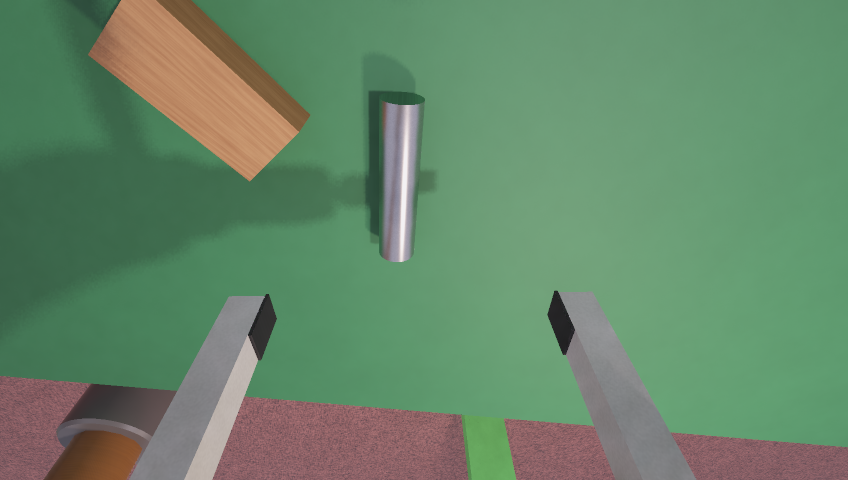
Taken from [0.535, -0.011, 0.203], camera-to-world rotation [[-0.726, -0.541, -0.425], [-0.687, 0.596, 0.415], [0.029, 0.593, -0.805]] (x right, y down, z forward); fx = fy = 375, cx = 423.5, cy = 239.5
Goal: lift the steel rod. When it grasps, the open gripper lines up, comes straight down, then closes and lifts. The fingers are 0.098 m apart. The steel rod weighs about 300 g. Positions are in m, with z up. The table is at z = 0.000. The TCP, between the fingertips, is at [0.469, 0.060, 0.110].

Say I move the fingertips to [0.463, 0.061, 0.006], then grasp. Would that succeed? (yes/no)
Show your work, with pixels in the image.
Open fingertips: [335, 180] and [503, 180]
Their height above the table: 0.006 m
Way in: clear.
The fingers overlap it by 0.017 m from their tips.
Width at the pads: 0.022 m
Once gripped, the pads press on it head-on.
Weight: about 300 g
Center of mass: [399, 184], 0.000 m horizontally from the middle of where it's gripped
The pads can hold that.
Answer: yes

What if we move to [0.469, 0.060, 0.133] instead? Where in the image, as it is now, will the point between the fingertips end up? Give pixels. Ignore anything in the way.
[413, 359]

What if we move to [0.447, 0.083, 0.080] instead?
[415, 305]

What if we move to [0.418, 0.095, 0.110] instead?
[445, 398]

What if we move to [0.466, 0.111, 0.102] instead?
[338, 357]

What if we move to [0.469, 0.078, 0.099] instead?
[384, 308]

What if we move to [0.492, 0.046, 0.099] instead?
[392, 226]

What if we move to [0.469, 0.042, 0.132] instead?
[457, 328]
